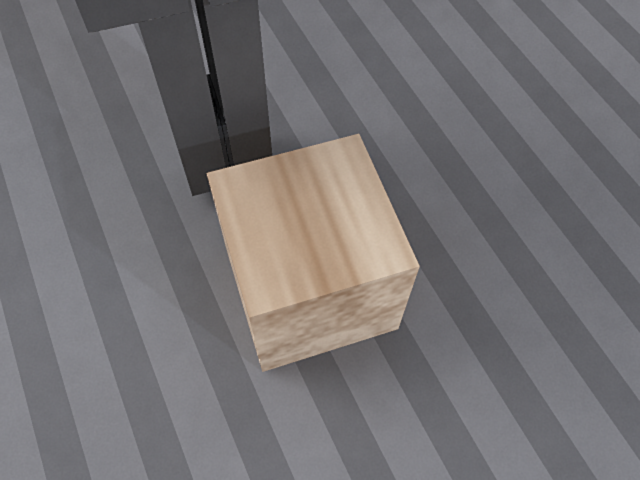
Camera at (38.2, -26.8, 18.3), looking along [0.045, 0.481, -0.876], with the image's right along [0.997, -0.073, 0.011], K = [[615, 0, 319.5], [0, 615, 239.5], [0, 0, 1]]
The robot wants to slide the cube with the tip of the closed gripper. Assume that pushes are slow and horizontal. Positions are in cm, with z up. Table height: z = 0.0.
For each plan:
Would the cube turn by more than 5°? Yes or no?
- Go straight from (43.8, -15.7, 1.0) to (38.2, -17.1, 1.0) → Yes
